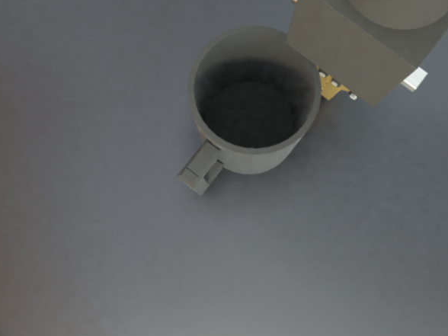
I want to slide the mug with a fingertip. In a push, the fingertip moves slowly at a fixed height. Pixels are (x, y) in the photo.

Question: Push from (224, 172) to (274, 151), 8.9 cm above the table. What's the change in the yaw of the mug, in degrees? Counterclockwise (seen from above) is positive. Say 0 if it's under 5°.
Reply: 28

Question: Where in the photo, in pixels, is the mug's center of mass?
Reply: (245, 119)

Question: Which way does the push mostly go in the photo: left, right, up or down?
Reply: right
